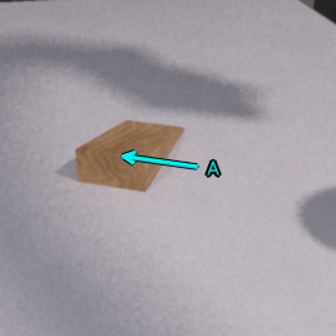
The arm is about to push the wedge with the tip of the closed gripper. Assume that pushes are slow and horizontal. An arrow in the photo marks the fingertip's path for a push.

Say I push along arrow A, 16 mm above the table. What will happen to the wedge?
It slides, and turns clockwise by about 25° (seen from above).
